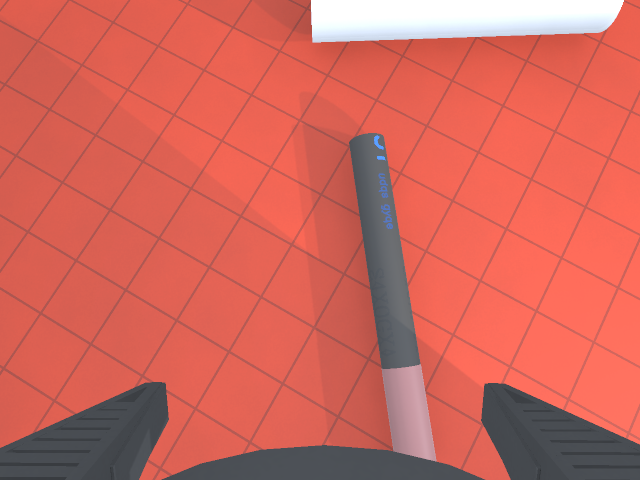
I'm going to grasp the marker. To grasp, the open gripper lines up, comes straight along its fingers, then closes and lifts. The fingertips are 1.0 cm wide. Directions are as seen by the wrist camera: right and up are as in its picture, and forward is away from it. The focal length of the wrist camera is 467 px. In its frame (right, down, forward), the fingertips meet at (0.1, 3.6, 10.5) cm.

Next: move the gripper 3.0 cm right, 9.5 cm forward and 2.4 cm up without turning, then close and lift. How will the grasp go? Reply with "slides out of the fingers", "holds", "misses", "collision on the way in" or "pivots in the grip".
holds

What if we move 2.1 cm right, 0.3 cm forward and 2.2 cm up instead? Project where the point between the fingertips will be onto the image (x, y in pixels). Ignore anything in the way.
(416, 300)

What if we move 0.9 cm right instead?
(362, 401)

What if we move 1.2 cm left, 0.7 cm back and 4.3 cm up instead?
(269, 207)

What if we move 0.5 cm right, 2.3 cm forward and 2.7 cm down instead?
(343, 472)

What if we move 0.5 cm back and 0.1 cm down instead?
(324, 415)

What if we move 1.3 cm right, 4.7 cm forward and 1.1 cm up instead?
(364, 317)

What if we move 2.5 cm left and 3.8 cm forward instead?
(240, 358)
